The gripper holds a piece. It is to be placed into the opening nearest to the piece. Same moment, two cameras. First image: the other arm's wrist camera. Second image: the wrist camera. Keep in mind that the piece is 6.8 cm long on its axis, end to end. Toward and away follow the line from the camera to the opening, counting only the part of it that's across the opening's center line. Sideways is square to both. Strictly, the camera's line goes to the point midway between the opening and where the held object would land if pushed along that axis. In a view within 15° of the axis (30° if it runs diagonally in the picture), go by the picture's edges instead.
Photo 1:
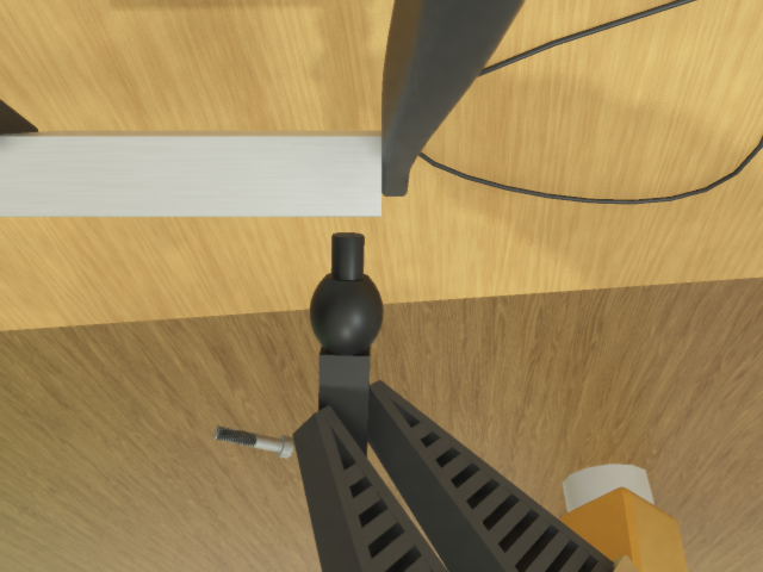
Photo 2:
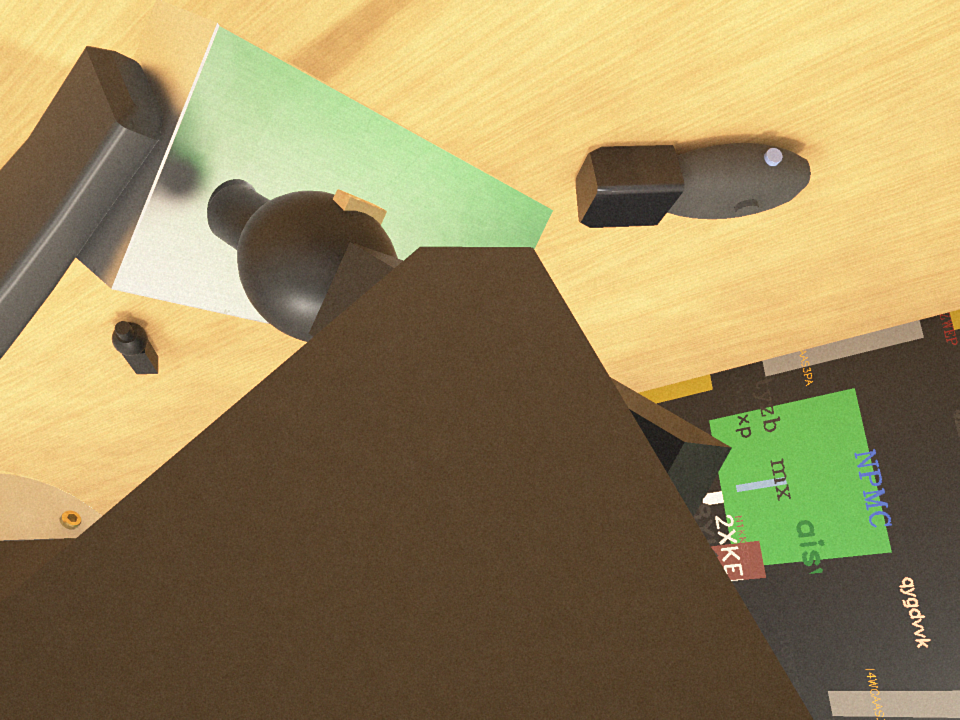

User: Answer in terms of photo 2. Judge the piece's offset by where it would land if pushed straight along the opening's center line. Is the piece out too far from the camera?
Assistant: No

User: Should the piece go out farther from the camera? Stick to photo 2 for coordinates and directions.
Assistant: Yes

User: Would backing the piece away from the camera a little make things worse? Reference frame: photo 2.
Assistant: No

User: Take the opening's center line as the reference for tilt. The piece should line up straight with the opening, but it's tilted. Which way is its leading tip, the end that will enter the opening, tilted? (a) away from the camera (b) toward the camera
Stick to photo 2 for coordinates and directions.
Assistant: b

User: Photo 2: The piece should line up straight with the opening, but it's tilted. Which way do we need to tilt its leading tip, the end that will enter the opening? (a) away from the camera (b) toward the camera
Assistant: a

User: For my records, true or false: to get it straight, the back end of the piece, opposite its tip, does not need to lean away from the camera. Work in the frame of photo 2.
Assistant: True
